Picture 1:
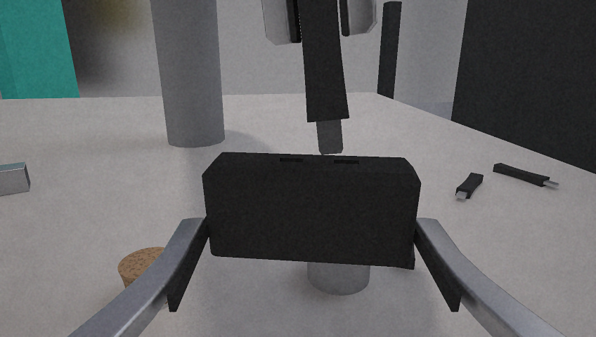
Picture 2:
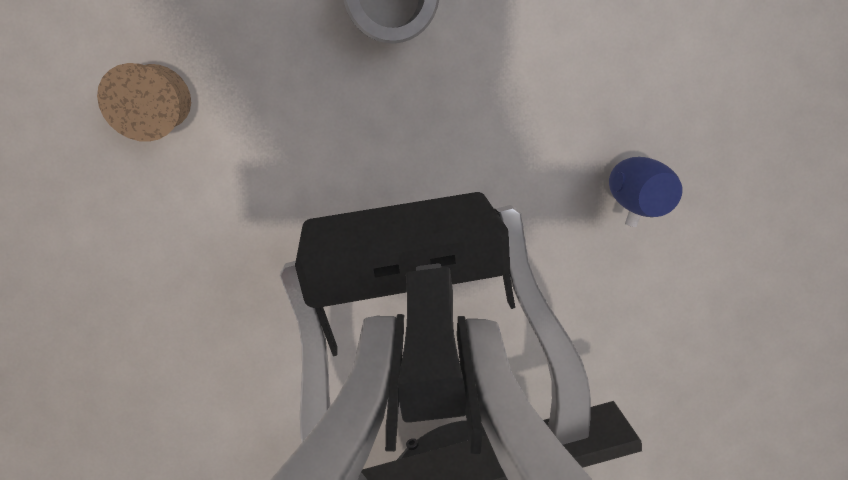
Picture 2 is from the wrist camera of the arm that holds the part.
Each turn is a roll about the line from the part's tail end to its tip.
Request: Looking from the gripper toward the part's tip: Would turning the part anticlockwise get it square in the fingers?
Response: no
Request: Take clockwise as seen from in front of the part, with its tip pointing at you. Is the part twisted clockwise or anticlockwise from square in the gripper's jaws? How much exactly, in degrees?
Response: clockwise, 9.8°
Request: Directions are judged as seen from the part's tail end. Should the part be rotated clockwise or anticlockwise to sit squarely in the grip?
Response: clockwise
